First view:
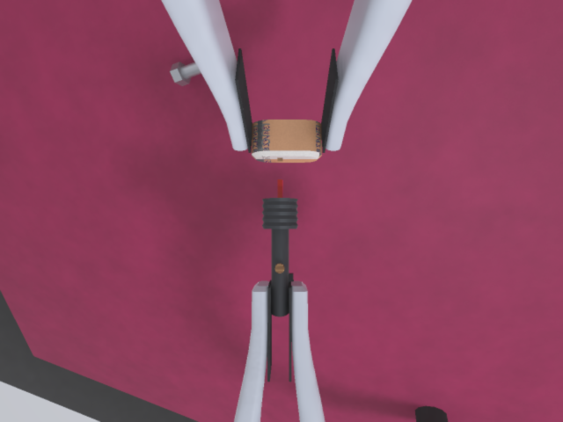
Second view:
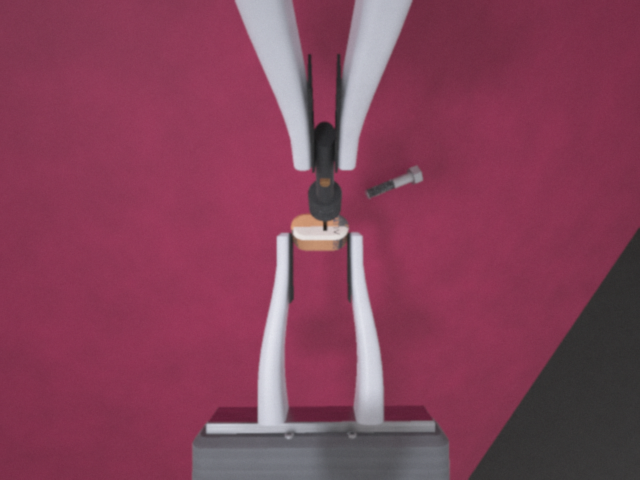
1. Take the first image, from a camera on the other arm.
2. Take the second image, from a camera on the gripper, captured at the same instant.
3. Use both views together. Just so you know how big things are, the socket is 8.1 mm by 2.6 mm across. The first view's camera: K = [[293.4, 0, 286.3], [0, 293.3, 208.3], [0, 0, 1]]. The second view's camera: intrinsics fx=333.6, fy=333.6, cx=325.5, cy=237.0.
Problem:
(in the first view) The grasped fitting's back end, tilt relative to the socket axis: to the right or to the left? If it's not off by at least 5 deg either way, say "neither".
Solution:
neither

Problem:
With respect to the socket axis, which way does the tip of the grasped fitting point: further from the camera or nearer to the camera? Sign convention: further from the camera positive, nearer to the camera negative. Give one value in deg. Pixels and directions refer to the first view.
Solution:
0
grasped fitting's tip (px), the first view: [280, 180]
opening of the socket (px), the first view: [280, 159]
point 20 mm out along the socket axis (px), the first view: [280, 201]
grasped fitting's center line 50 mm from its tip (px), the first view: [280, 287]
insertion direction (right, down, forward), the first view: [0.00, -1.00, 0.05]
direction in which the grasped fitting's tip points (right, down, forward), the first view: [0.00, -1.00, 0.05]
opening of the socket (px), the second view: [325, 224]
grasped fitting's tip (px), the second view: [325, 215]
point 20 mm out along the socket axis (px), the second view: [325, 205]
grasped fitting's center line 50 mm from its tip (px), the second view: [324, 153]
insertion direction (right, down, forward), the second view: [0.00, 0.45, 0.89]
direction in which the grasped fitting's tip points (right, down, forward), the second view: [0.00, 0.45, 0.89]
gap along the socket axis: 9.9 mm
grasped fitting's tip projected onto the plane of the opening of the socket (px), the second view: [325, 224]
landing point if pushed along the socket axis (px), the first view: [280, 159]
